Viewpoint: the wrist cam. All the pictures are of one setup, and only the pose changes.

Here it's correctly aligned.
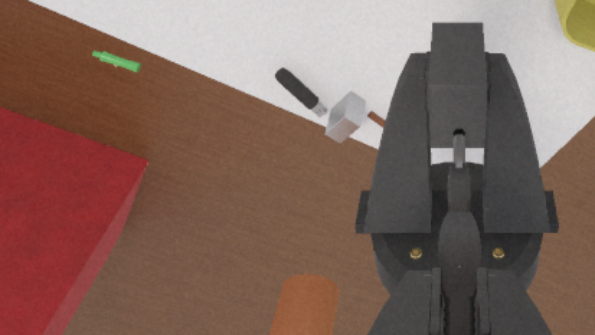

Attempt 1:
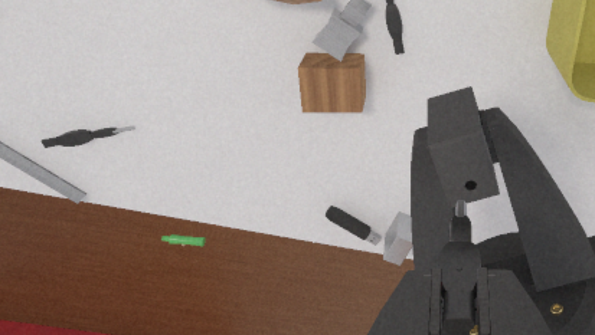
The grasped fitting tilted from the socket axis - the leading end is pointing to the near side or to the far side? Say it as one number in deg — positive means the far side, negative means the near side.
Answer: 13
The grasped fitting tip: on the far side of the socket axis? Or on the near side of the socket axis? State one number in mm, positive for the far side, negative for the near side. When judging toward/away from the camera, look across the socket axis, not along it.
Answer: 5.5
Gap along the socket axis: 2.0 mm
